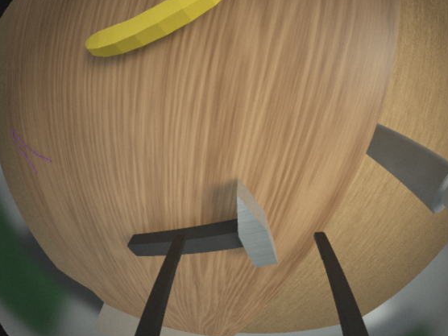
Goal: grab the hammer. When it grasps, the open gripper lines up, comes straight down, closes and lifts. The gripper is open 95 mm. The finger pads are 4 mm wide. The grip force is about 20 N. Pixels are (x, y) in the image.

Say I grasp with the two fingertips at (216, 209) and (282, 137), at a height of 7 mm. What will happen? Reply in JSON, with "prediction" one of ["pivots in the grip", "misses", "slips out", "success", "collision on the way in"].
{"prediction": "slips out"}
